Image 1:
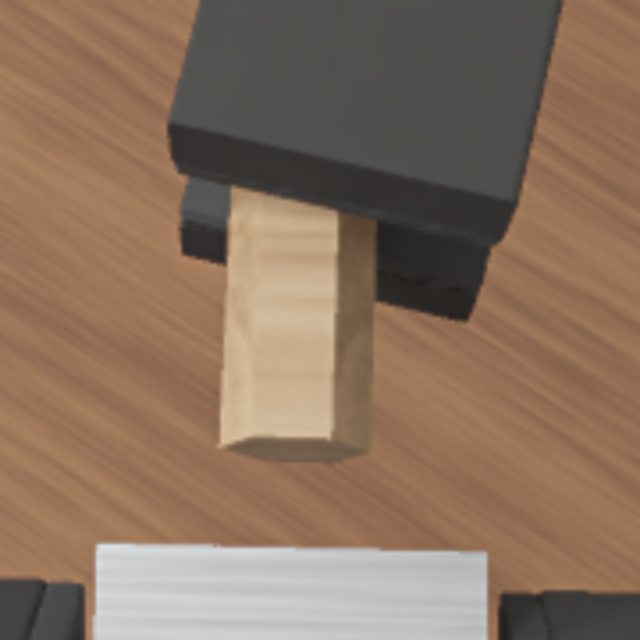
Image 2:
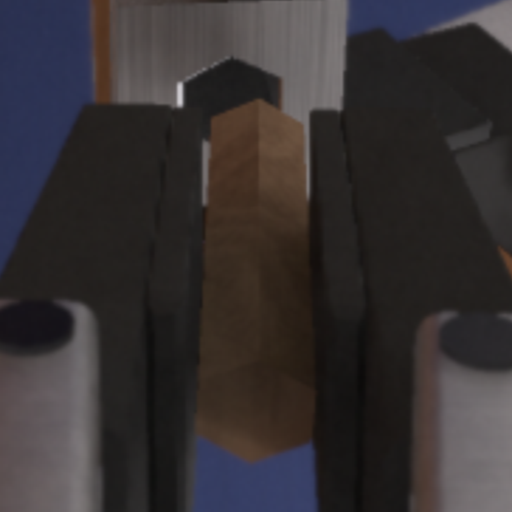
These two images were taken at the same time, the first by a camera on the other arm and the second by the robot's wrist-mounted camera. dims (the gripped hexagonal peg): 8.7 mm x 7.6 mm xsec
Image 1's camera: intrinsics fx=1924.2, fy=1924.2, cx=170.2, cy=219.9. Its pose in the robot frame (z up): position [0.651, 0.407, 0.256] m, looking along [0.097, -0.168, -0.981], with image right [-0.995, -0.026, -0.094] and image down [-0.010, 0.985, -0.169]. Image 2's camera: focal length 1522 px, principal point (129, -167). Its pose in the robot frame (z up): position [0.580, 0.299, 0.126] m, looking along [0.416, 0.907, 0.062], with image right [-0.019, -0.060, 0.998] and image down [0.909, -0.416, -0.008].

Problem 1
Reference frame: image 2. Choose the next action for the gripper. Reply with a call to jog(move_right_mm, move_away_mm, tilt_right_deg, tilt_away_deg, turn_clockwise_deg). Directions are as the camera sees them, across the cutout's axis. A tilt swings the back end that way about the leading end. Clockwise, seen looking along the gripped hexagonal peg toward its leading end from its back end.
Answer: jog(-1.4, -0.1, 8, 3, -3)
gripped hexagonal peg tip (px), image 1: (294, 449)
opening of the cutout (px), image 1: (290, 548)
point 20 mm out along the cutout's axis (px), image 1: (294, 208)
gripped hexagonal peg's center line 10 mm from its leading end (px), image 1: (300, 283)
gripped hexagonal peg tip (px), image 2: (255, 143)
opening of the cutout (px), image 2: (230, 106)
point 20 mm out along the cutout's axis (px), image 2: (263, 264)
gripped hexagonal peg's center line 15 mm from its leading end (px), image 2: (255, 263)
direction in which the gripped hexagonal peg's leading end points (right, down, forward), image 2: [0.08, -0.40, 0.91]
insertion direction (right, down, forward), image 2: [-0.06, -0.42, 0.91]
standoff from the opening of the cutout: 5.6 mm
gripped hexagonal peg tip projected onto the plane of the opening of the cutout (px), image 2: (246, 103)
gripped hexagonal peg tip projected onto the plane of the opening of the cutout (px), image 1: (293, 548)
